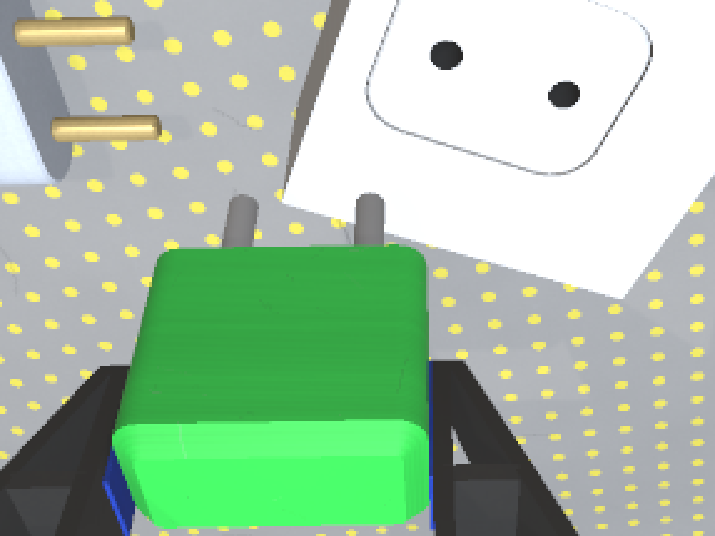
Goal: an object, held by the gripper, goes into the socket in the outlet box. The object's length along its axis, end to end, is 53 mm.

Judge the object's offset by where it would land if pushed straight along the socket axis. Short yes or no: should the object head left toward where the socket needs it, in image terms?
No
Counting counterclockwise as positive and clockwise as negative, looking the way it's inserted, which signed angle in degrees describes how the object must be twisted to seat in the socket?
-21°
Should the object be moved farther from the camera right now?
No
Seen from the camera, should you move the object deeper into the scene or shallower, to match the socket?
Shallower
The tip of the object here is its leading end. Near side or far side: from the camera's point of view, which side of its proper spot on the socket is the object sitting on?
Far side
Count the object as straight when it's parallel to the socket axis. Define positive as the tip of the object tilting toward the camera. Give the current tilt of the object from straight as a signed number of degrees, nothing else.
-2
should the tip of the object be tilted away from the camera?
no
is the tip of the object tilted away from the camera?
yes
